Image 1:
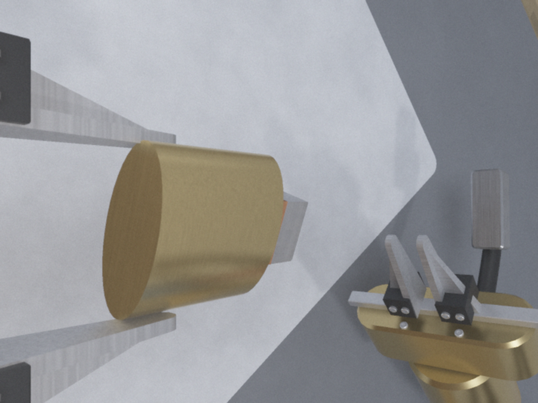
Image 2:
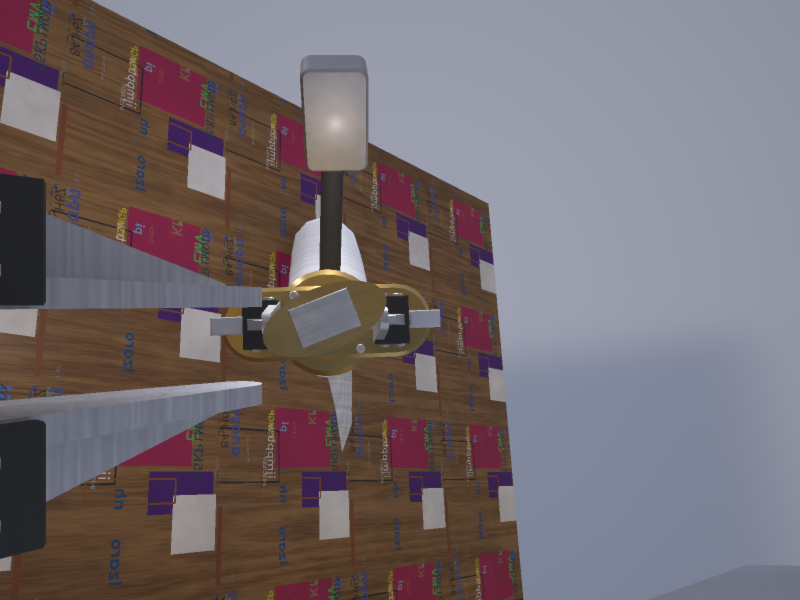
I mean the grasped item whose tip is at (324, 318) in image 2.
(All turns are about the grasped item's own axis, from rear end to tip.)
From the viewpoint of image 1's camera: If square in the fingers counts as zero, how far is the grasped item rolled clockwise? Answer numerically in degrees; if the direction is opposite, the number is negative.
19.4
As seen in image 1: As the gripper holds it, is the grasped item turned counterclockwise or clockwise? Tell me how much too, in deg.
clockwise, 19.4°
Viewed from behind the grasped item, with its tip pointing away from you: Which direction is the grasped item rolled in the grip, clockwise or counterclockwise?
clockwise
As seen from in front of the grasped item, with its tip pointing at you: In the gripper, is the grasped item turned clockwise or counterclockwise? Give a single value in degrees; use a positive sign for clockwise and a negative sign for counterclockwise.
-19.4
